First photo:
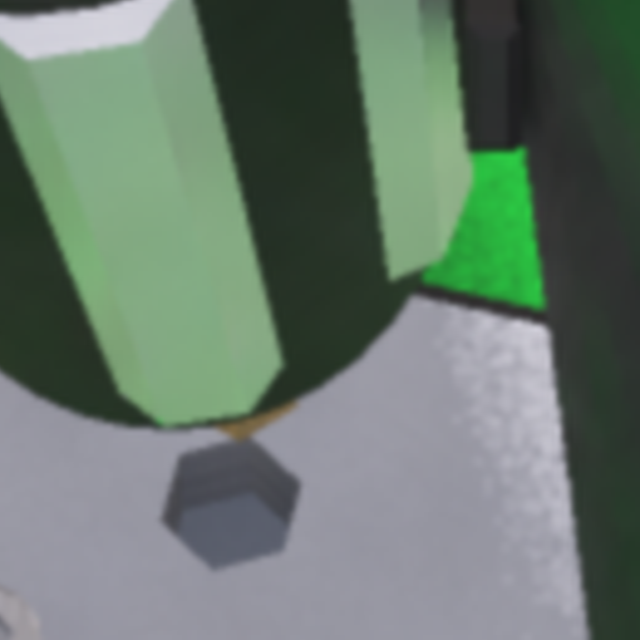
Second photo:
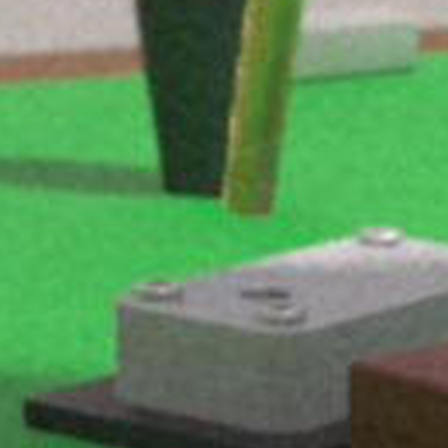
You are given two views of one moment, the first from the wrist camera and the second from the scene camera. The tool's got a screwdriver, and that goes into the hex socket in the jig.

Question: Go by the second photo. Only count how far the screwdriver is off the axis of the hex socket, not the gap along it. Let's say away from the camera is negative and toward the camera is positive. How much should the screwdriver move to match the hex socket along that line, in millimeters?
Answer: +1.7 mm
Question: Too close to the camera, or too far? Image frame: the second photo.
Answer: Too far.
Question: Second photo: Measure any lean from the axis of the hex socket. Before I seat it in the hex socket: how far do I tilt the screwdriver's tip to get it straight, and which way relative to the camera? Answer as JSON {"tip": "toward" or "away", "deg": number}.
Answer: {"tip": "toward", "deg": 7}
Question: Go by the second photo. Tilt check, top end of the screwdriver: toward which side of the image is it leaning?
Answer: Right
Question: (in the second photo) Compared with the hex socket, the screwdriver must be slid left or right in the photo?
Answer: Right
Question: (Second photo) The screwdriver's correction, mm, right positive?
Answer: 2.2 mm
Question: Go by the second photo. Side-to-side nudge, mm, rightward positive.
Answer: 2.2 mm
